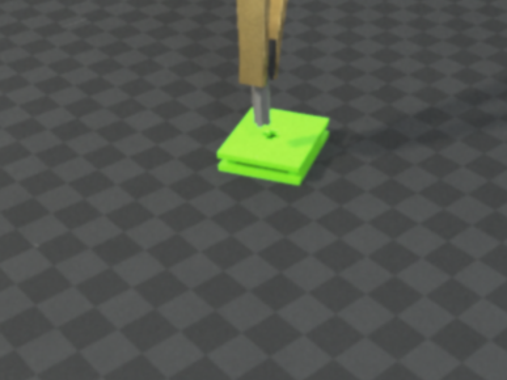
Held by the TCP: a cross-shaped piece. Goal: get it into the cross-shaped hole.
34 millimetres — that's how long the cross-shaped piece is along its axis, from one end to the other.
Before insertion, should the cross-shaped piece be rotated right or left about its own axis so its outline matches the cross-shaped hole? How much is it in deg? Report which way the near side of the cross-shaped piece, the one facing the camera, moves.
Hard to tell from this view: probably between 30 degrees left and 8 degrees right. A closer look or another angle would help.
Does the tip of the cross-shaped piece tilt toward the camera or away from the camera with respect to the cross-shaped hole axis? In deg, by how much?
0 degrees
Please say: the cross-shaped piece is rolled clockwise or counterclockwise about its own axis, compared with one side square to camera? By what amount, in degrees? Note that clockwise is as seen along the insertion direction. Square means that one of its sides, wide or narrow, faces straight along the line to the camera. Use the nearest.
Unclear from this view: somewhere between 42 degrees clockwise and 4 degrees clockwise. A closer look or another angle would help.
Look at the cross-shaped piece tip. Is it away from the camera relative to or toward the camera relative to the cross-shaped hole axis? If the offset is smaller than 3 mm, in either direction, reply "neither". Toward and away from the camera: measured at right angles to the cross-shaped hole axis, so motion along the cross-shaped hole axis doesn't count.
Toward
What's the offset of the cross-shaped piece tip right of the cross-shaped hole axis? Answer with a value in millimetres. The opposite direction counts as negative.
-4.8
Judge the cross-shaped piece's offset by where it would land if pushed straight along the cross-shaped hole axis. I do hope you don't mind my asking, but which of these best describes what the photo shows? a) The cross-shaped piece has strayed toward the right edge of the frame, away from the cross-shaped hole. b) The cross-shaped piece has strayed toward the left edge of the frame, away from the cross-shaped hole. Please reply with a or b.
b
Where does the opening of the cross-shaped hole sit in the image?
x=271, y=134
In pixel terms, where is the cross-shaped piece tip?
x=262, y=123
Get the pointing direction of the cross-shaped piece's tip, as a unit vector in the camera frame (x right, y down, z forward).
[-0.02, 0.79, 0.61]
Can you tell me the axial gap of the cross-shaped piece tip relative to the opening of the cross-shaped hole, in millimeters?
16.7 mm
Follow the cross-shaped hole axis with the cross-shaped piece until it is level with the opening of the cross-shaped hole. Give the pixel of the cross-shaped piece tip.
x=263, y=149
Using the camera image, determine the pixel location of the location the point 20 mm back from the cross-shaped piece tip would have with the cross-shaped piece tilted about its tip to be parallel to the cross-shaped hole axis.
x=260, y=90
